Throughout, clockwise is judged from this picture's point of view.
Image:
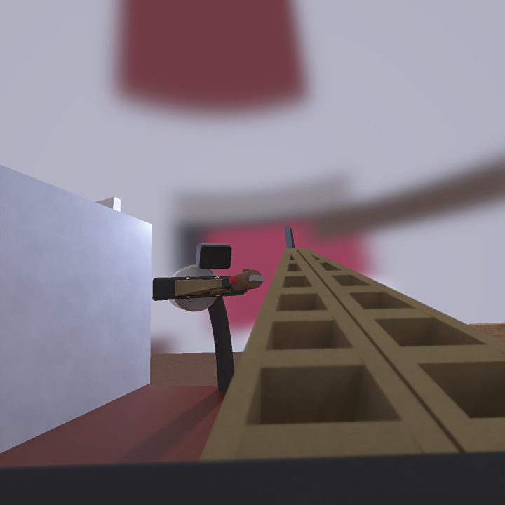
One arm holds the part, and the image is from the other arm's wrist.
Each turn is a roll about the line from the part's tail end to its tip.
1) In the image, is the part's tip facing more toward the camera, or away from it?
toward
